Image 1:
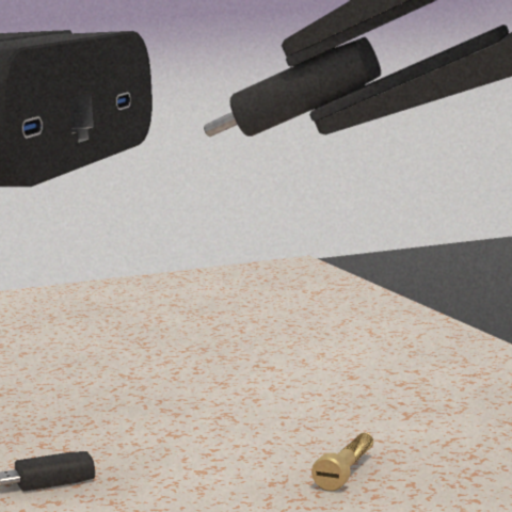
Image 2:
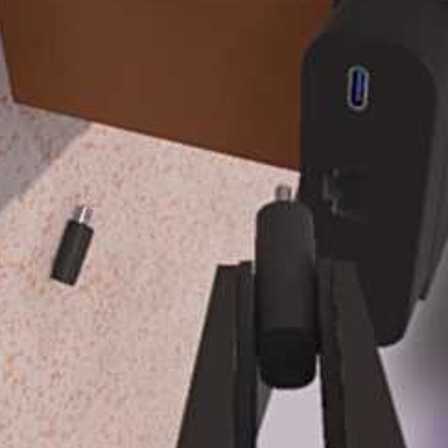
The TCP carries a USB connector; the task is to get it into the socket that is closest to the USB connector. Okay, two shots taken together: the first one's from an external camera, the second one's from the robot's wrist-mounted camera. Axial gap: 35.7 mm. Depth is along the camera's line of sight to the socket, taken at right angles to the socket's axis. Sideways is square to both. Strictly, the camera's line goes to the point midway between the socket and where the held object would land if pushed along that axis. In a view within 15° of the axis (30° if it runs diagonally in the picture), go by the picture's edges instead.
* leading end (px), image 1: [211, 128]
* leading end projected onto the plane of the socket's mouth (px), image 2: [352, 85]
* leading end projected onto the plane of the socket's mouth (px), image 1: [32, 132]
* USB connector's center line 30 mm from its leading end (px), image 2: [287, 351]
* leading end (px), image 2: [283, 204]
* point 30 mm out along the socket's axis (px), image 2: [301, 185]
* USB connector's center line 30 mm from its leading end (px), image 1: [361, 61]
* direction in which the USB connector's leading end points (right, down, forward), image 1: [-0.84, 0.33, 0.42]
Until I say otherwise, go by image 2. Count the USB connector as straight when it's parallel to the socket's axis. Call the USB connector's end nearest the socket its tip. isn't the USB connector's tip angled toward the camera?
no
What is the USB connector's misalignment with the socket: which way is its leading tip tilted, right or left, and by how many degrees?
Left, 20 degrees
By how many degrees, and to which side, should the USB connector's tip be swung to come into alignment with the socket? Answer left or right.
20 degrees, right
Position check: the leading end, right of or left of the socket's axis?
left
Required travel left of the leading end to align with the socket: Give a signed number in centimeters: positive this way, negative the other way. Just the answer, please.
-0.10
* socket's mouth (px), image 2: [357, 88]
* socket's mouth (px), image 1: [32, 127]
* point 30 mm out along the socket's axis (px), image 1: [182, 124]
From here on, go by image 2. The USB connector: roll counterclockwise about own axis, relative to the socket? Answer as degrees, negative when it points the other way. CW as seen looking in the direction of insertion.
+2
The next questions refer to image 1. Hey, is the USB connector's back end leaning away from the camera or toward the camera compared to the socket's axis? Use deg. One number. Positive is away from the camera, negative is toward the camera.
-4
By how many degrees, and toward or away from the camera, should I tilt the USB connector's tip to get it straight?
4 degrees, toward the camera.
